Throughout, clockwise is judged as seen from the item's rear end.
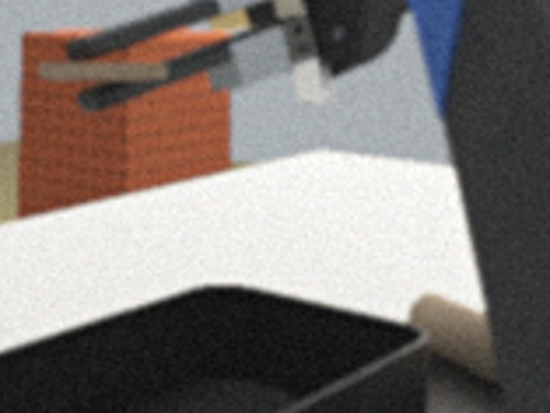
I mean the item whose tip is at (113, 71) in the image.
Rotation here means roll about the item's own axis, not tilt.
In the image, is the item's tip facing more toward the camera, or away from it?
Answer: Toward
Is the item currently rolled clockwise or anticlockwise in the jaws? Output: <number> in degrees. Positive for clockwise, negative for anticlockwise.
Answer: -15.5
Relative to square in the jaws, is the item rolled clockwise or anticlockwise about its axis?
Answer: Anticlockwise
